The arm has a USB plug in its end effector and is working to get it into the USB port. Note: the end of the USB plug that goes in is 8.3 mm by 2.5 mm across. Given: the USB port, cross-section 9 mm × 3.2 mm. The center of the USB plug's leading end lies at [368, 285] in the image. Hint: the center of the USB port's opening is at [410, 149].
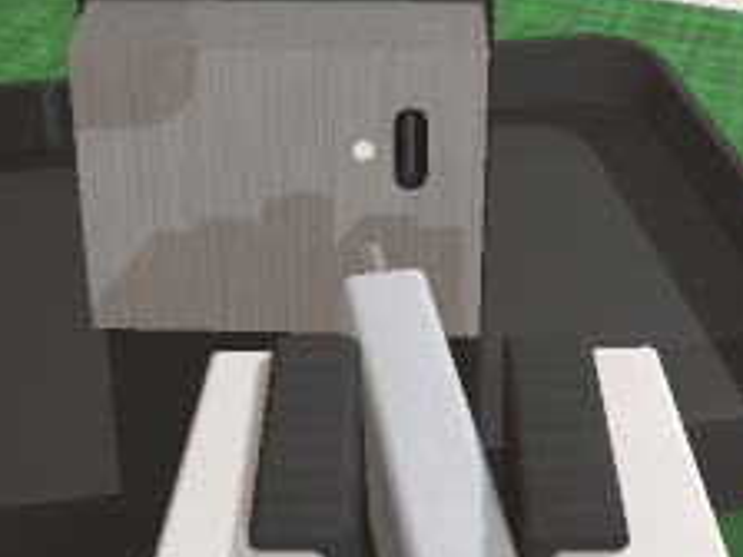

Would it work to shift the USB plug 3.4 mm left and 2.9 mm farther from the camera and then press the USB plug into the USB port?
Not yet. That move goes the wrong way. Tilt the USB plug's tail end 10 degrees left, pivoting on its tip. Twist it 2 degrees clockwise, as seen from its tail end. Shift the USB plug 3.4 mm right and 2.9 mm farther from the camera. Then guide it straight in.
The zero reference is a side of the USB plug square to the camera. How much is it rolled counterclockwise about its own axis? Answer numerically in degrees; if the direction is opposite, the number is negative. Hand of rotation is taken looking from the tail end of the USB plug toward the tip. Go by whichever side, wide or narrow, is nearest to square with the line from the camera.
-10
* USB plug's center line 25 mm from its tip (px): [433, 527]
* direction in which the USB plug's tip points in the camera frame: [-0.13, -0.38, 0.92]
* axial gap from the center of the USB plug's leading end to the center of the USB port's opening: 24.7 mm
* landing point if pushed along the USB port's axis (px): [374, 121]
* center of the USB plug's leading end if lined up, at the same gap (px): [412, 317]
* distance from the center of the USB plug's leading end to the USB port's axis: 4.4 mm
